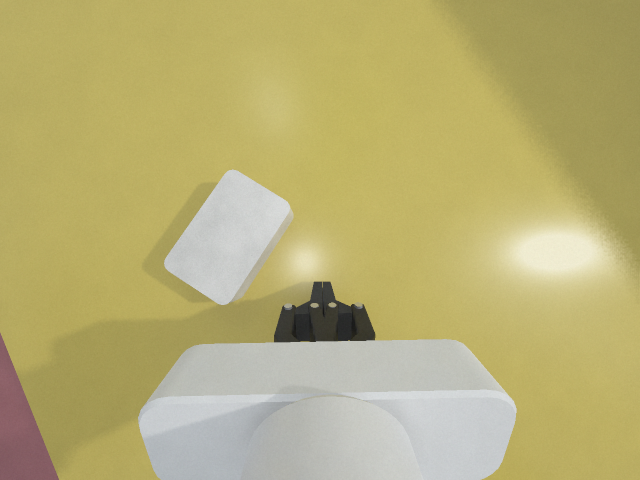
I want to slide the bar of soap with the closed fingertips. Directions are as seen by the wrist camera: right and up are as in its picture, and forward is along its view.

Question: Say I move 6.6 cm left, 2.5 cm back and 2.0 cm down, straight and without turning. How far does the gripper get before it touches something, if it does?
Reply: All the way

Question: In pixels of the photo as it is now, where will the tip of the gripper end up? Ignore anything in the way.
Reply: [216, 334]

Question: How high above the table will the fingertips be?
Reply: 2.6 cm
